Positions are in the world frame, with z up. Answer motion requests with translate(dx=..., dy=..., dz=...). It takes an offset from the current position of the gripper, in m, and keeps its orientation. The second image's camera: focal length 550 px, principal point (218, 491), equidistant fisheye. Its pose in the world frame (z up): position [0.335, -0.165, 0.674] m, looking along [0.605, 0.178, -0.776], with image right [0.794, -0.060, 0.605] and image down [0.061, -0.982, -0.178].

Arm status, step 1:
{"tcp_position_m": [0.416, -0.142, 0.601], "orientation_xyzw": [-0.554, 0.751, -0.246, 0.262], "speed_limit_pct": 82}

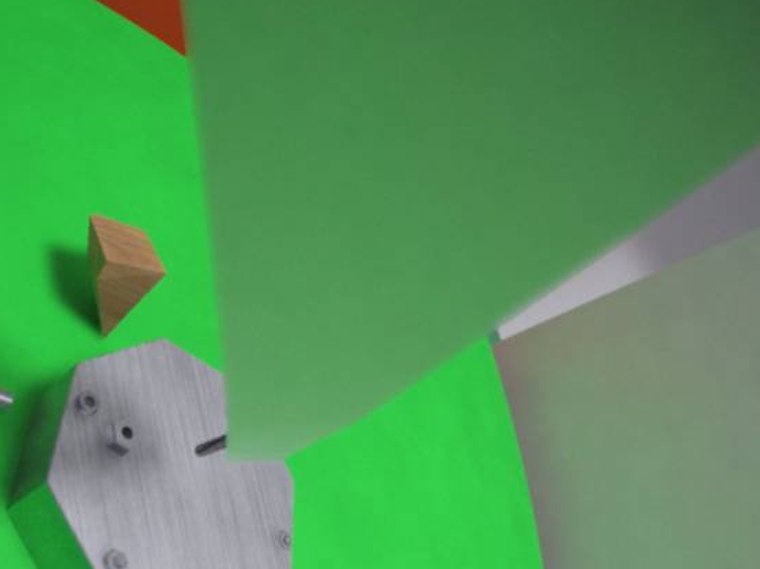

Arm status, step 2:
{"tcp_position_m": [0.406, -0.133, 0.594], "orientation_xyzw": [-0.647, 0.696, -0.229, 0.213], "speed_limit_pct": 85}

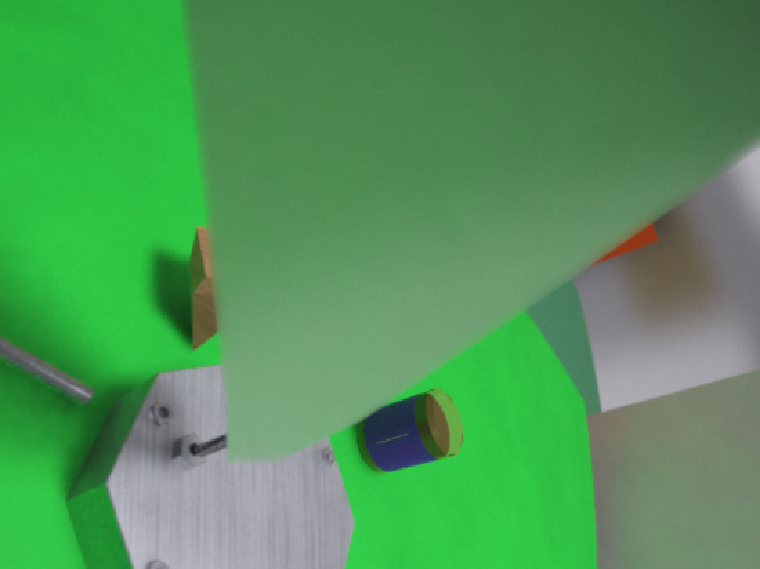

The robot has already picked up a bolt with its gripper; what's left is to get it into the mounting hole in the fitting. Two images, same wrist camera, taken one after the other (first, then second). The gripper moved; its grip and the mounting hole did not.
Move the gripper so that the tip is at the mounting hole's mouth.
translate(dx=0.001, dy=0.001, dz=-0.003)

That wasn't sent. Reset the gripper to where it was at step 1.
translate(dx=0.010, dy=-0.009, dz=0.007)

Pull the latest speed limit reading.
85%
